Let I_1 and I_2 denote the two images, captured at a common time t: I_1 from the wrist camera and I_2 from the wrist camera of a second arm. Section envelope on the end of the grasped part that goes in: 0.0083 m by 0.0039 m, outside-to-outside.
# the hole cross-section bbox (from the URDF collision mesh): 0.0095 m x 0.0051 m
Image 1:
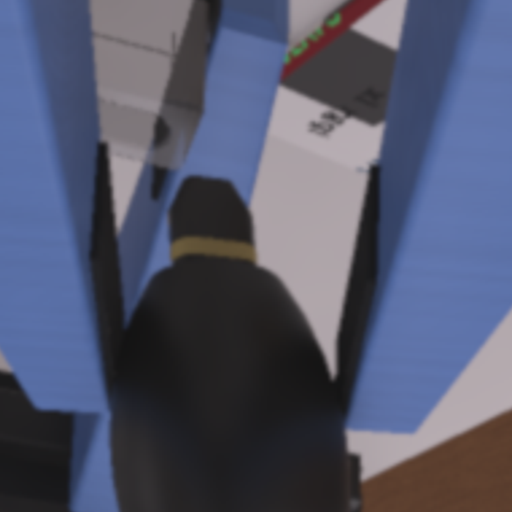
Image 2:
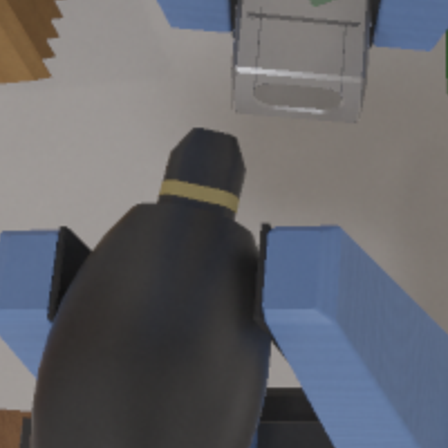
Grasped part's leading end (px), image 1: (207, 184)
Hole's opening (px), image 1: (119, 125)
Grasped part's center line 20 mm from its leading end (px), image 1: (225, 382)
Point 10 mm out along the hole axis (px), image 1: (113, 220)
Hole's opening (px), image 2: (297, 98)
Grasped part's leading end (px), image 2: (214, 135)
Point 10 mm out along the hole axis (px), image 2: (291, 183)
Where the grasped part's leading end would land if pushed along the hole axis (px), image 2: (218, 96)
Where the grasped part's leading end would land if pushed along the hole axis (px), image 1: (209, 140)
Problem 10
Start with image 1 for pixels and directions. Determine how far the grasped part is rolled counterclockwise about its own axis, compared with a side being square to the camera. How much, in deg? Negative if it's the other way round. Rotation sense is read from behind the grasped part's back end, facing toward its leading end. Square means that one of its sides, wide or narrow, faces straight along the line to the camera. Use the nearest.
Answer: -19
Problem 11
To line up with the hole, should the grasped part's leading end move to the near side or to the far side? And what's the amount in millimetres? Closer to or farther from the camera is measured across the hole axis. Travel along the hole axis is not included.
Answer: 1 mm to the near side
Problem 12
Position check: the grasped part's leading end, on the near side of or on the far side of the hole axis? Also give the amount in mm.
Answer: 1 mm to the far side
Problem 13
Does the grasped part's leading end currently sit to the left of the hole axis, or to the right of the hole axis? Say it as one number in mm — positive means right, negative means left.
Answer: 9
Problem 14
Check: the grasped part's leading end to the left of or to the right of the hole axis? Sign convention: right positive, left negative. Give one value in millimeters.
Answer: 9
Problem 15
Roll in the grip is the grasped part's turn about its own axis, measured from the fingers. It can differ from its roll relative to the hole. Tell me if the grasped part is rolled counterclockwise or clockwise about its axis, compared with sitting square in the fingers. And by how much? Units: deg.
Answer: 15° clockwise
